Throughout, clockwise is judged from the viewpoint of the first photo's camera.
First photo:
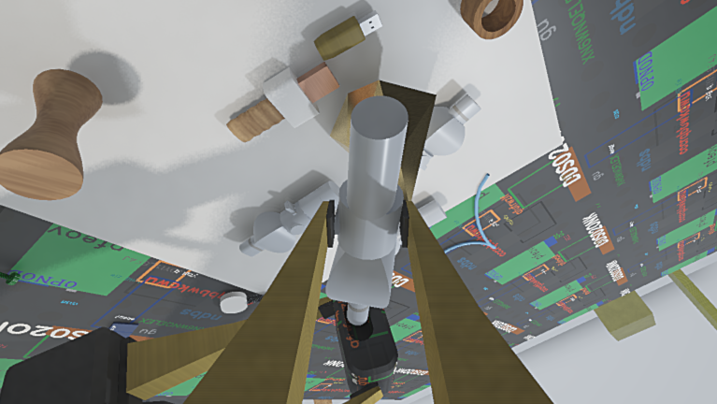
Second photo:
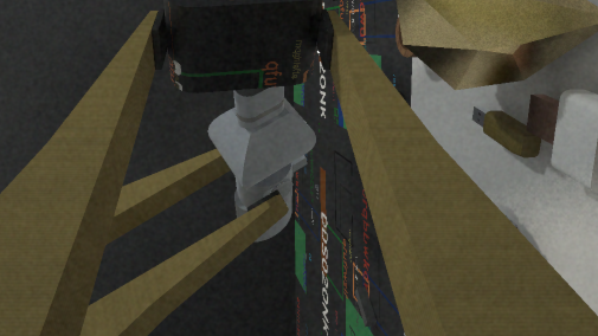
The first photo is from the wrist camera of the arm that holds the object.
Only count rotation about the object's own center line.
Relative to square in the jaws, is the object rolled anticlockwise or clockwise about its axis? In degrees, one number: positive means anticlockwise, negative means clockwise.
-8.5
